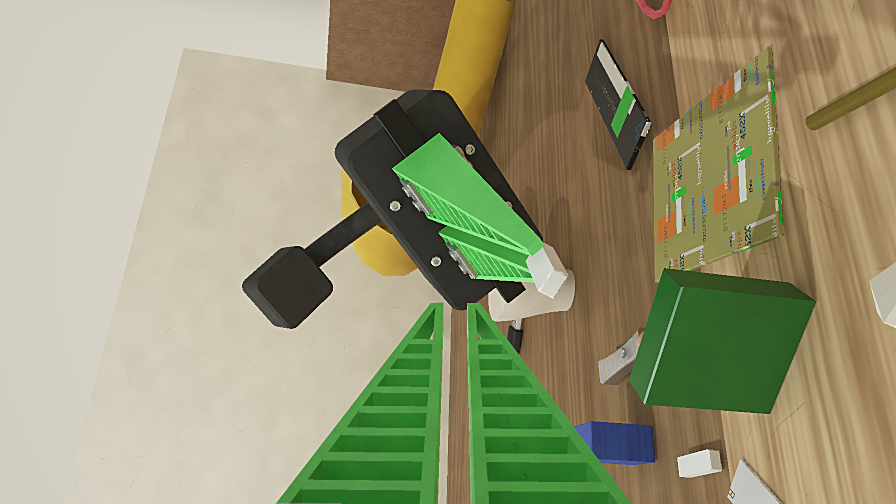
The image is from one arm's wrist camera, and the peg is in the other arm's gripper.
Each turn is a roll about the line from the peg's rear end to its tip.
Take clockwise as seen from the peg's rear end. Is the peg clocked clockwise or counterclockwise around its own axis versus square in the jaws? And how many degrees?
27.7° clockwise
